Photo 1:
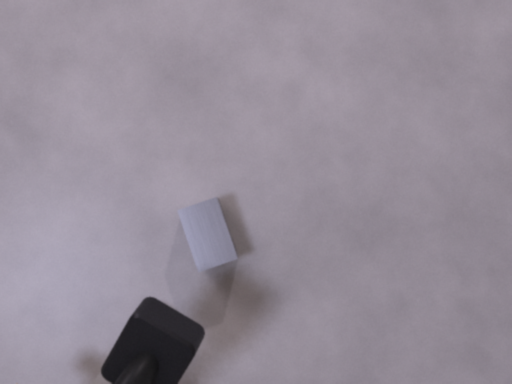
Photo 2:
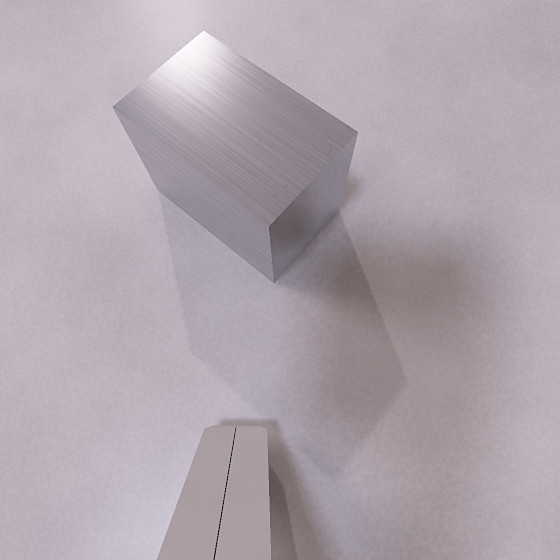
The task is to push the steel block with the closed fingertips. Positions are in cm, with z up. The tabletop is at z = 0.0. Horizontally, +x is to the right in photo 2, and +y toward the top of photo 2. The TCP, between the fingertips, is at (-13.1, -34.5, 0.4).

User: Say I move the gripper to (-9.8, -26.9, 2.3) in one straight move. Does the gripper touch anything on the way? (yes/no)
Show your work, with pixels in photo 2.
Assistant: Path of the gripper's tip: (237, 435) to (388, 63)
Height above the table: 0.4 cm to 2.3 cm
After 3.9 cm, a finger hits the steel block at (280, 246).
Answer: yes
